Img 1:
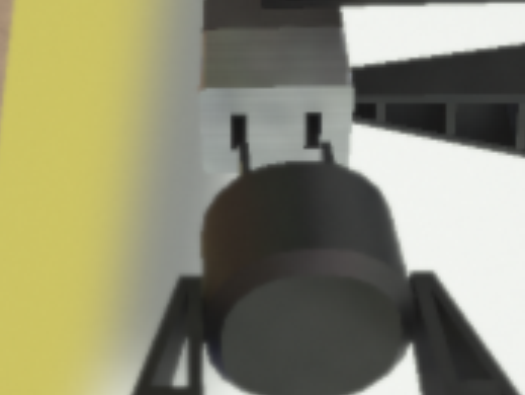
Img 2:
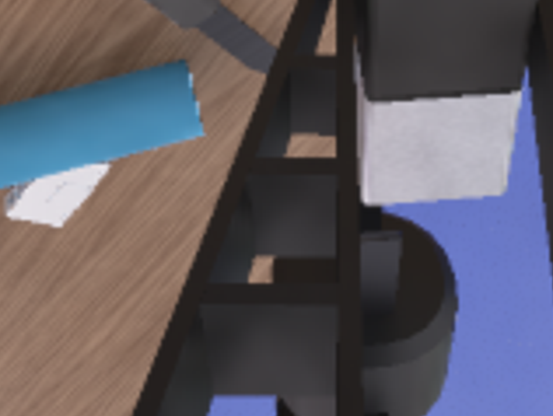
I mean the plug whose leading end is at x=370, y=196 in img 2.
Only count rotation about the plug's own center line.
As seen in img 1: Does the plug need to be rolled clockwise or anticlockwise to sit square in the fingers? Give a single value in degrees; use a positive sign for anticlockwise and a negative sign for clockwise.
0

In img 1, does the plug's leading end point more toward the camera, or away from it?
Away
